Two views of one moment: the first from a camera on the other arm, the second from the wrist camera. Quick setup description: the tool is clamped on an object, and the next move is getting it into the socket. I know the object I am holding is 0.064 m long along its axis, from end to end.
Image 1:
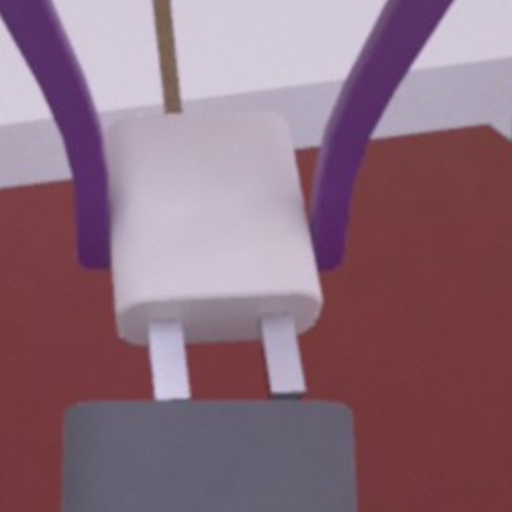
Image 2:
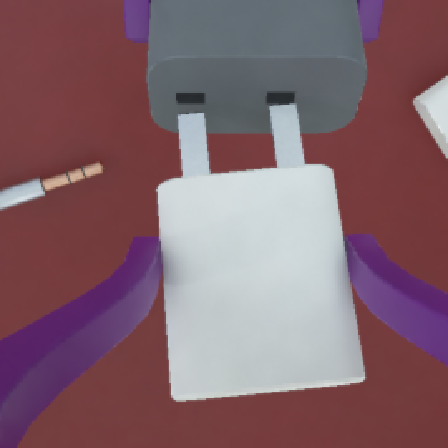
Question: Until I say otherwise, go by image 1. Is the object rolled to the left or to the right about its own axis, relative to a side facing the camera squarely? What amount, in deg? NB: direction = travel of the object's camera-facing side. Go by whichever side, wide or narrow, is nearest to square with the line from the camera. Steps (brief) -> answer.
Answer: Across its tip, its midline runs from [155, 406] to [303, 397]
Square to the camera, that would run from [156, 411] to [304, 392]
So it's rolled about 10° to the right
=> right, 10°
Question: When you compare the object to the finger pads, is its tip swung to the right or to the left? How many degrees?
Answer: right, 5°
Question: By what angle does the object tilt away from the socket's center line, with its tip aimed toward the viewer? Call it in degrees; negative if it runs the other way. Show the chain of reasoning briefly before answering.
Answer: Tip at [230, 402]
50 mm back along its center line: [202, 193]
If it were straight, that would be at [225, 164]
The difference has a component of 22.6 px away from the viewer
At about 2.36 px/mm, that's 22.6 / 2.36 = 9.6 mm
Its rear end leans asin(9.6 / 50) = 11° that way, so its tip points toward the viewer
=> 11
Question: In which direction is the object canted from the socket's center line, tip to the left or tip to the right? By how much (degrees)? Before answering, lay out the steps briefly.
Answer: Tip at [230, 402]
50 mm back along its center line: [202, 193]
If it were straight, that would be at [225, 164]
The difference has a component of 24.6 px to the left
At about 4.82 px/mm, that's 24.6 / 4.82 = 5.1 mm
Its rear end leans asin(5.1 / 50) = 6° that way, so its tip points to the right
=> right, 6°
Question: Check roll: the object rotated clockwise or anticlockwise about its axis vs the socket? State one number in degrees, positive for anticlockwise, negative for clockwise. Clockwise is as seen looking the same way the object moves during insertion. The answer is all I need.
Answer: 3
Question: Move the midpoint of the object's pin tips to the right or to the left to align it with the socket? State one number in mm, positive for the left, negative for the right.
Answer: -0.1
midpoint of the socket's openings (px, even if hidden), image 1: [231, 421]
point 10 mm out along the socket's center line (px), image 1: [230, 370]
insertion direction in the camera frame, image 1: [0.00, 0.97, -0.24]
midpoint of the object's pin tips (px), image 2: [236, 110]
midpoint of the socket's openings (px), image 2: [235, 98]
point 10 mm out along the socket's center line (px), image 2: [236, 132]
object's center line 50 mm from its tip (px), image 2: [260, 321]
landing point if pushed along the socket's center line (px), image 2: [236, 98]
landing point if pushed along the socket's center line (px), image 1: [230, 421]
